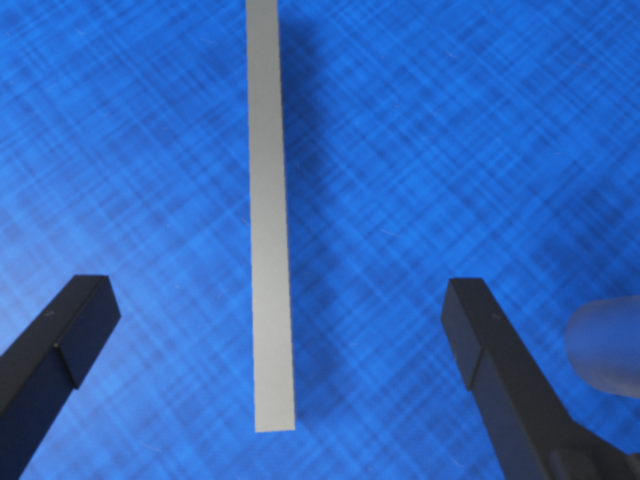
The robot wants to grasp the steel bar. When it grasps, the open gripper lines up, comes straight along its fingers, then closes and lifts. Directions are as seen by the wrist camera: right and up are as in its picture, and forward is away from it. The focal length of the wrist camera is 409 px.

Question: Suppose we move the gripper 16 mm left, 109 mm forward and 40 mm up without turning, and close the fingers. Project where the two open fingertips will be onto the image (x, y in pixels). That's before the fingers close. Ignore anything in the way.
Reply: (183, 198) and (357, 200)

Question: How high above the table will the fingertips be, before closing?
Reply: 12 mm

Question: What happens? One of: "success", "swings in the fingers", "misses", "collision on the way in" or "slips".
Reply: success
